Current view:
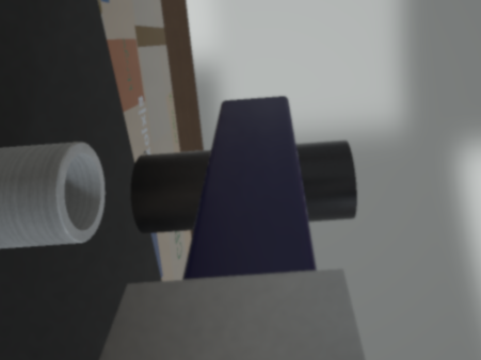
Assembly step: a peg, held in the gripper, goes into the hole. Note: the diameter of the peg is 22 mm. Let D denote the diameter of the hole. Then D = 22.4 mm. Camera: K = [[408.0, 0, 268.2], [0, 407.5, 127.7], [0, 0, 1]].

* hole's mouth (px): (84, 191)
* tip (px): (144, 193)
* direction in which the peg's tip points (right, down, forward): [-1.00, 0.08, 0.02]
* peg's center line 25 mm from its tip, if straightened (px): (232, 187)
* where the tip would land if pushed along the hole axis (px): (78, 198)
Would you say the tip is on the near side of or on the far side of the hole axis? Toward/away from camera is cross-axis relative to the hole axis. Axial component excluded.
near side
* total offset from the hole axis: 4.1 mm
